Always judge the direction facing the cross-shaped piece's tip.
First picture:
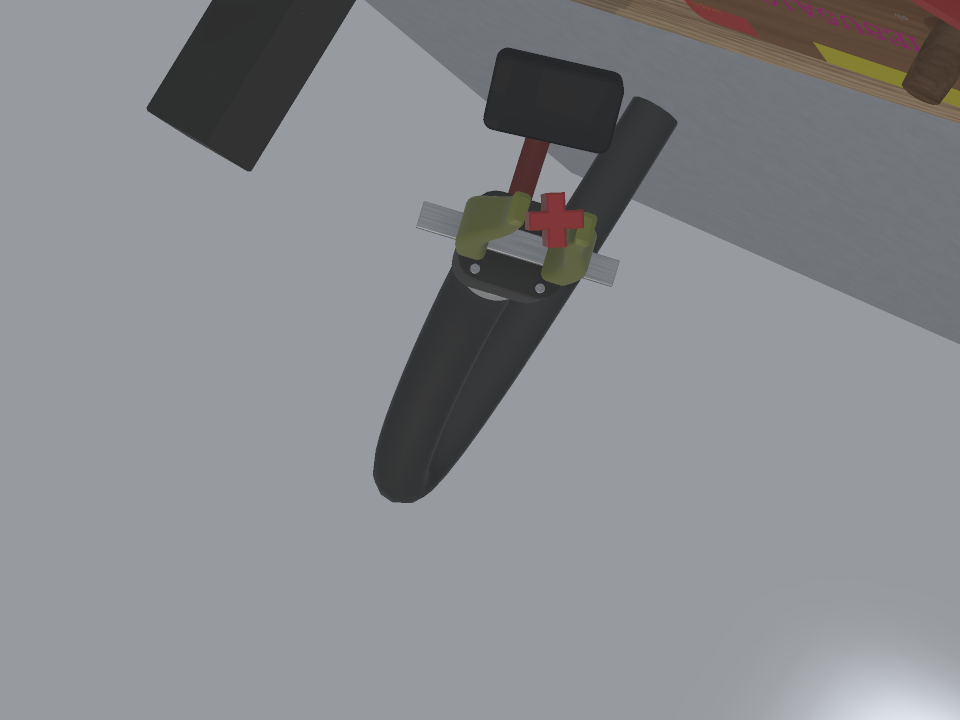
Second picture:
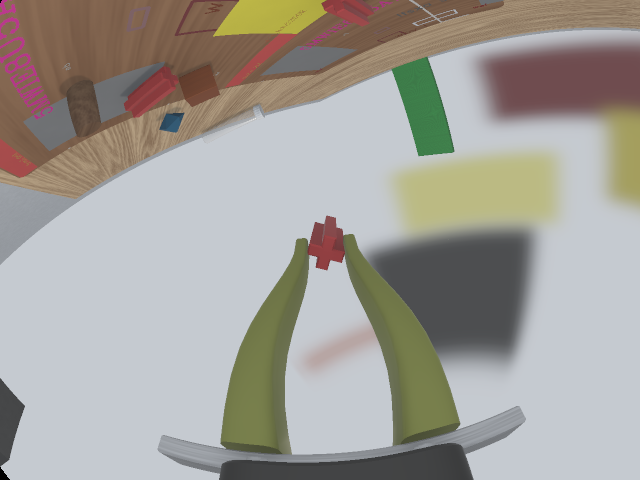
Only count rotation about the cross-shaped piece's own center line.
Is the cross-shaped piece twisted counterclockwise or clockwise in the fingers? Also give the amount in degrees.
counterclockwise, 19.2°

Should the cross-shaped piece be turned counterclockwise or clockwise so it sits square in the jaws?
clockwise
